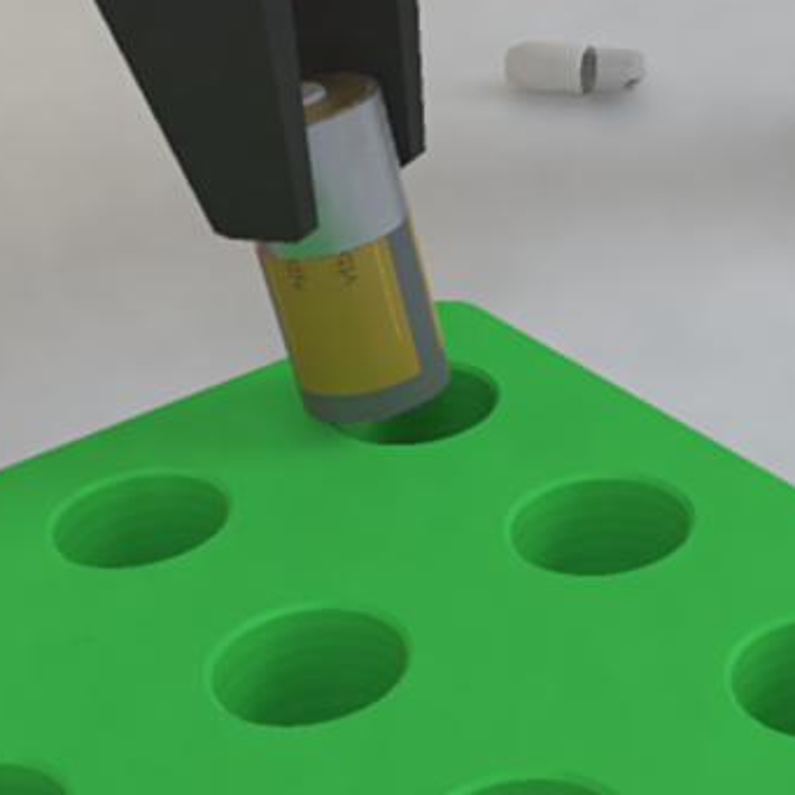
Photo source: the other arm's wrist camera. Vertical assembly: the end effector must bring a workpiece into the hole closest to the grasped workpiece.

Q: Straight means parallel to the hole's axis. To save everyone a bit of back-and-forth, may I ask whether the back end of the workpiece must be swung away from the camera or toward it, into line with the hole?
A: Toward
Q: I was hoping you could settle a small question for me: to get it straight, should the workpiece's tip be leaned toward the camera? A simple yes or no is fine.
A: No
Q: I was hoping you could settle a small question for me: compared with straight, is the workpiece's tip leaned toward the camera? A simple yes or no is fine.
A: Yes
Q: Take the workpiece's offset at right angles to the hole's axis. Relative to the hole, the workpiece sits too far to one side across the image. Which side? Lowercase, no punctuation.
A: left
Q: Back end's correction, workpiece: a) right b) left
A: a
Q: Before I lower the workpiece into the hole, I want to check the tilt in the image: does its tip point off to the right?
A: Yes
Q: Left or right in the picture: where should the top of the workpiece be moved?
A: Right
